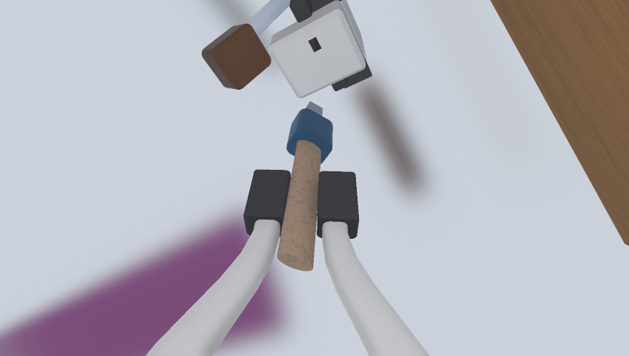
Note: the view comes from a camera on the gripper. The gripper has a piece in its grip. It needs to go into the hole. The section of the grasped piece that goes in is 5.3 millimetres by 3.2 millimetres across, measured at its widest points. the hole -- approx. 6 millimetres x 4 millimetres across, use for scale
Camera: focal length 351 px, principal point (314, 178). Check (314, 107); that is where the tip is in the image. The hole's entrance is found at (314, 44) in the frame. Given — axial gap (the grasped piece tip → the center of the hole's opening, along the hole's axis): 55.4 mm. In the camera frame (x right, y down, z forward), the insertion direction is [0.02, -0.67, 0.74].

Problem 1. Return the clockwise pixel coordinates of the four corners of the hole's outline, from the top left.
(308, 41), (315, 37), (321, 48), (314, 52)

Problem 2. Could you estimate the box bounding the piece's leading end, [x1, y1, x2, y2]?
[305, 100, 322, 114]

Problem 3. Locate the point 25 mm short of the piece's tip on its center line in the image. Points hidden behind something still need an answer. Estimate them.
(309, 145)

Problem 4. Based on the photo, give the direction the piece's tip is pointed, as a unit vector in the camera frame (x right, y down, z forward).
[0.05, -0.61, 0.79]

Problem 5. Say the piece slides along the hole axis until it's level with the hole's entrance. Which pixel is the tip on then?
(316, 46)

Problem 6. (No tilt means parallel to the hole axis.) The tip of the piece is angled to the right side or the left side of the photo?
It is angled to the right side.

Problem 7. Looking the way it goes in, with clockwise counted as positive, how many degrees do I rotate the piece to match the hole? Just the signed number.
+32

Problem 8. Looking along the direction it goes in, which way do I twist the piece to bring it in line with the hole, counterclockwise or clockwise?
Twist it 32° clockwise.

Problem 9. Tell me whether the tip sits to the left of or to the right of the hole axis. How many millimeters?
0.6 mm right

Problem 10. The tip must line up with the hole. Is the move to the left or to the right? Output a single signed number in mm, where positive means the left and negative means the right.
0.6

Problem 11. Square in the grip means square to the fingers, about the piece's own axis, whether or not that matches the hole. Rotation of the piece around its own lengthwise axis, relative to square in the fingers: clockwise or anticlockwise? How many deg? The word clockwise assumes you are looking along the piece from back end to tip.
30° clockwise

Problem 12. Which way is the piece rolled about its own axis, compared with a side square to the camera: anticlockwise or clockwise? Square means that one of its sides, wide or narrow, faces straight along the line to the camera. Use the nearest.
Clockwise

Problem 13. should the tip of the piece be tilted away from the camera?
no

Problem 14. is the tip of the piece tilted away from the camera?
yes
